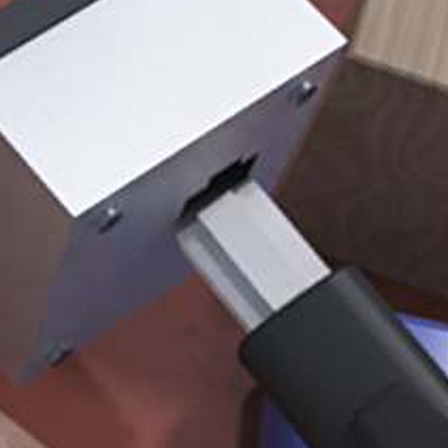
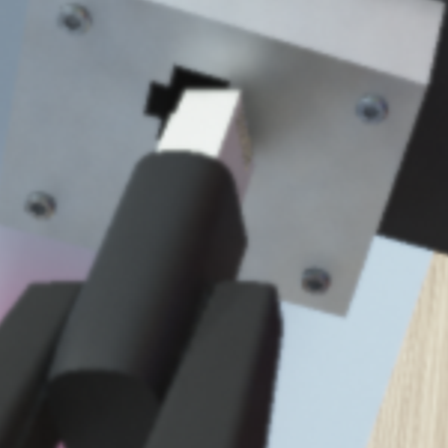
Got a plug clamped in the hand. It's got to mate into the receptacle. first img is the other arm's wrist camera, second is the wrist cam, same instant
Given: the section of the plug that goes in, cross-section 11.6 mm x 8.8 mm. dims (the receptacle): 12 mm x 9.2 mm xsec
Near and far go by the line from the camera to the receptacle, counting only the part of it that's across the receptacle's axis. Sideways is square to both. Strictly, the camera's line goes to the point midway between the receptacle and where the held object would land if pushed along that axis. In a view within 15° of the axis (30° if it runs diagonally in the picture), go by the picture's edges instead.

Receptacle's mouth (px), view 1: (217, 189)
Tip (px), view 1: (216, 214)
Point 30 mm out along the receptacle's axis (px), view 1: (390, 378)
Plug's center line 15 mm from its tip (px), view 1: (293, 309)
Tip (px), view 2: (221, 128)
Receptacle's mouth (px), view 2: (192, 110)
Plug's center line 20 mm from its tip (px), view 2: (181, 234)
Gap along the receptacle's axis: 1.4 mm
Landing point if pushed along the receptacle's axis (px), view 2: (223, 121)
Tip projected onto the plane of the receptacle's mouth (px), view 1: (208, 205)

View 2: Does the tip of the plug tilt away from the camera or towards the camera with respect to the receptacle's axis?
Towards

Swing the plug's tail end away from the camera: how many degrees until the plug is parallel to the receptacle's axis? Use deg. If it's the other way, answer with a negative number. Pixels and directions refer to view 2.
-3

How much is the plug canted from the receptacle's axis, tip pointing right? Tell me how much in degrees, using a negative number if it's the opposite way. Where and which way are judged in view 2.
-1

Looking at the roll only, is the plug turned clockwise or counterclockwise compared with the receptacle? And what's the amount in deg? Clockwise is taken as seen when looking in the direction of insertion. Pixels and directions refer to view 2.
21 degrees counterclockwise

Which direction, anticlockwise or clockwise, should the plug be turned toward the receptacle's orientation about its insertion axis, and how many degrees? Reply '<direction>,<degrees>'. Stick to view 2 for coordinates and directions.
clockwise,21
